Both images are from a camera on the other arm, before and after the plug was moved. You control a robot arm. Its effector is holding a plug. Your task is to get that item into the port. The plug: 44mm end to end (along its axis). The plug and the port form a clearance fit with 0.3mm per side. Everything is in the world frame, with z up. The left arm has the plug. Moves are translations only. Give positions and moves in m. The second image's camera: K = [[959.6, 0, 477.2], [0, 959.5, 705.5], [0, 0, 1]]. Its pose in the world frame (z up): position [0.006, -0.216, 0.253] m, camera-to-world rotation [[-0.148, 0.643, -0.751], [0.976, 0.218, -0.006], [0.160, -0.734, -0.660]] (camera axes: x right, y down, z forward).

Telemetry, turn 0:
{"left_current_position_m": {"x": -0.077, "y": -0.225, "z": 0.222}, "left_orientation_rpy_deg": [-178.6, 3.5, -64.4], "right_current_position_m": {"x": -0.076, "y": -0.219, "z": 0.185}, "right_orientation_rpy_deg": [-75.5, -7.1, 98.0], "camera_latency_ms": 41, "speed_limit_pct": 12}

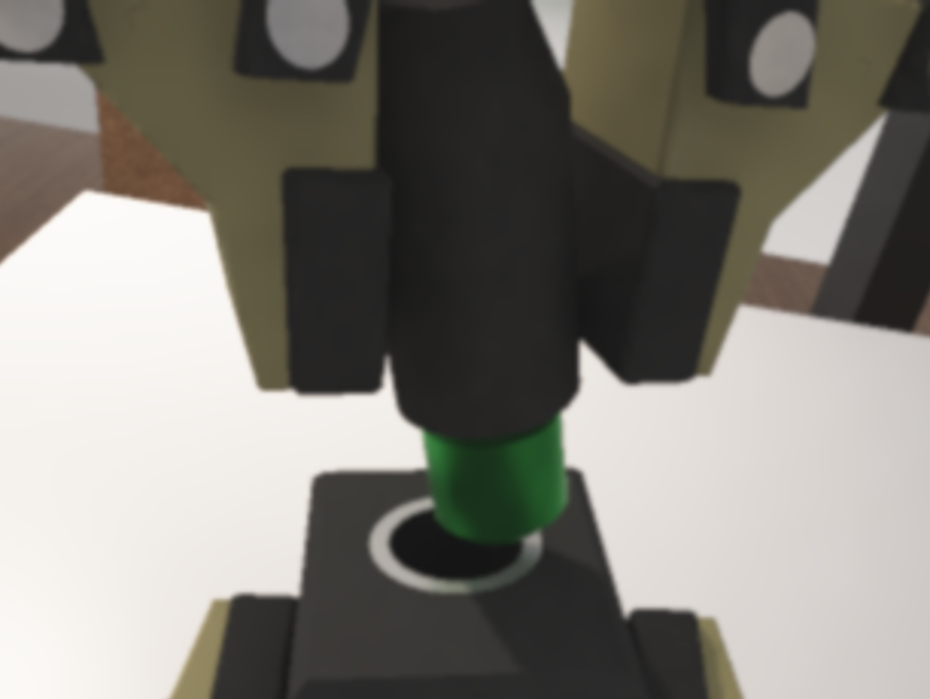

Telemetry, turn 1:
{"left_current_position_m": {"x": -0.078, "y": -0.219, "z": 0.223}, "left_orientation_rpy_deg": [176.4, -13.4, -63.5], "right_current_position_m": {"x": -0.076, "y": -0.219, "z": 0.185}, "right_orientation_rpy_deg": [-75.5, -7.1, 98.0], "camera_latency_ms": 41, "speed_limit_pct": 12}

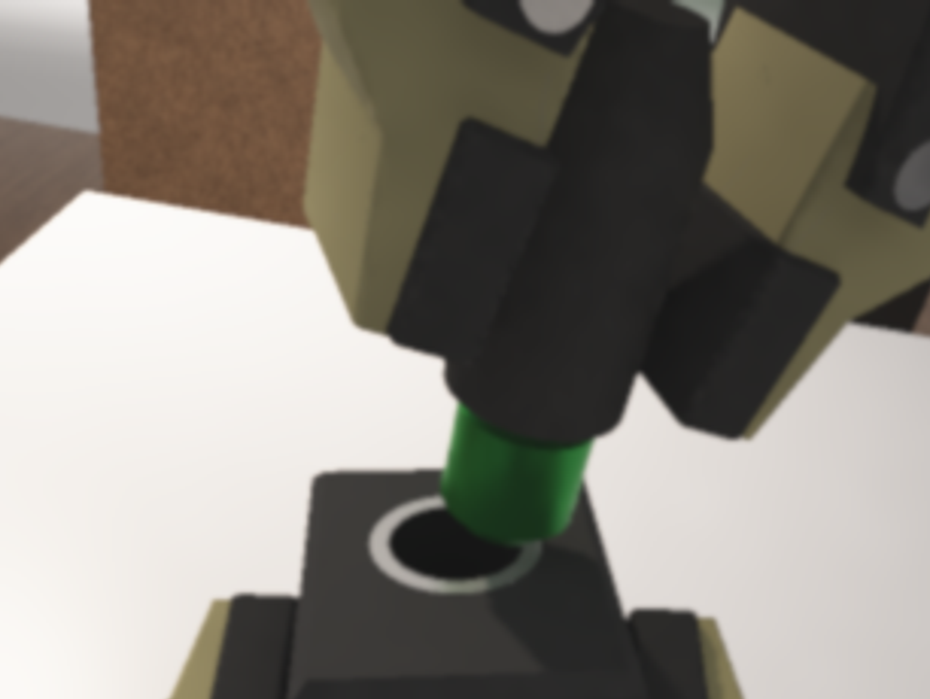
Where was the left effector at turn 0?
{"x": -0.077, "y": -0.225, "z": 0.222}
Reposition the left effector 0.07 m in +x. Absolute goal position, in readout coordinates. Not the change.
{"x": -0.008, "y": -0.219, "z": 0.223}
